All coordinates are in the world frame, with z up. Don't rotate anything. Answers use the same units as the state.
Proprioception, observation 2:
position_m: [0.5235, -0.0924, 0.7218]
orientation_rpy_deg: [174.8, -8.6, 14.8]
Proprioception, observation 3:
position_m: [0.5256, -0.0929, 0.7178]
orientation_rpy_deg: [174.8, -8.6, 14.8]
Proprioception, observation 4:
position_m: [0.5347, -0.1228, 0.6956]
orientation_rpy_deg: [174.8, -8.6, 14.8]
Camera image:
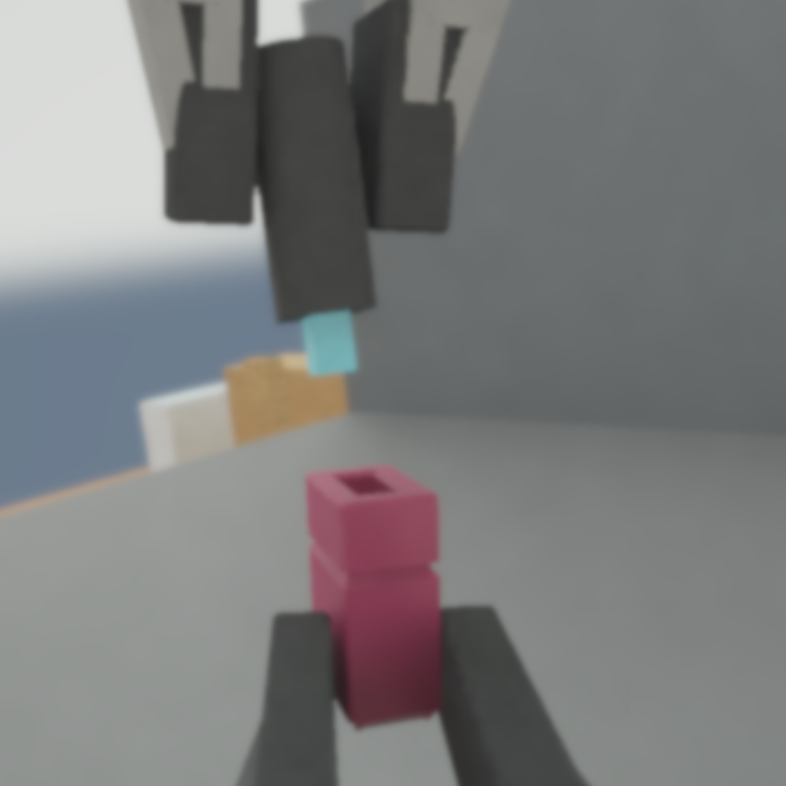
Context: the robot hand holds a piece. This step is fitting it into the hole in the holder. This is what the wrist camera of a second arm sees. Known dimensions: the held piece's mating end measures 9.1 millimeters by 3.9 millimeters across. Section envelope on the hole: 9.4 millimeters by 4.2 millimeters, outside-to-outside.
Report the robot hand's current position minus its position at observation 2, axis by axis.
[0.0112, -0.0304, -0.0262]
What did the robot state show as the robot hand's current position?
[0.5347, -0.1228, 0.6956]
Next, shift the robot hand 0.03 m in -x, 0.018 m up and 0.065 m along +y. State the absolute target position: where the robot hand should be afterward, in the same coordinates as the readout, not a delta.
[0.5047, -0.0578, 0.7136]
